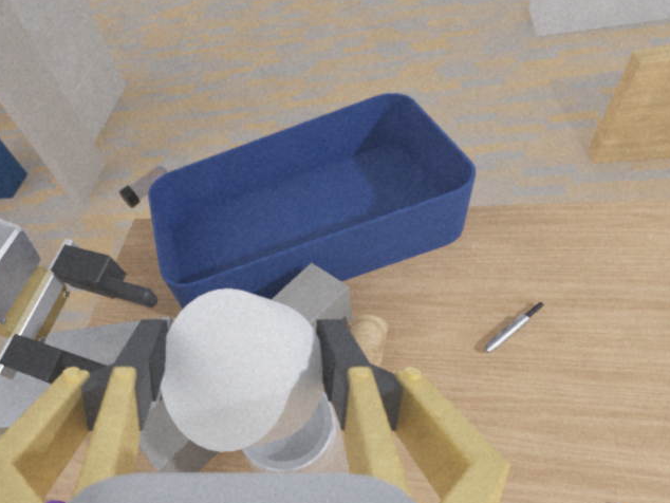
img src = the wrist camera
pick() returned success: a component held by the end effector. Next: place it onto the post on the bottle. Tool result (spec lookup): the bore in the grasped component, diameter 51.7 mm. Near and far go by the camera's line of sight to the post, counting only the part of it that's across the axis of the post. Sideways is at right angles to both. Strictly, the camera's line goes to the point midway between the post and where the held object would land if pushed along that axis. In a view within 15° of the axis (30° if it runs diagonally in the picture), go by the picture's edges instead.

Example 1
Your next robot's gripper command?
Tilt the component's top 26° right and 14° to the far side, pivoting on its leading end. Then slide it straight on.
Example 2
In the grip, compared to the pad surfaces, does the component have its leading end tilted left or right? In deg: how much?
32° right
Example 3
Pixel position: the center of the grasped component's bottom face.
(259, 369)
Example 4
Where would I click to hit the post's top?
(283, 419)
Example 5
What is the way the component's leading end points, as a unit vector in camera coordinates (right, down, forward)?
[0.53, 0.14, 0.83]
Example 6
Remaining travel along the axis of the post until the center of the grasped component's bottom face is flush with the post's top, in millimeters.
56.7 mm
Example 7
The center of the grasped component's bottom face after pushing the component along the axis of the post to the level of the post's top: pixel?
(283, 419)
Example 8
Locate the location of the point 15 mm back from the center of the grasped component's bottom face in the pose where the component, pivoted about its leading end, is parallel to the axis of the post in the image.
(251, 352)
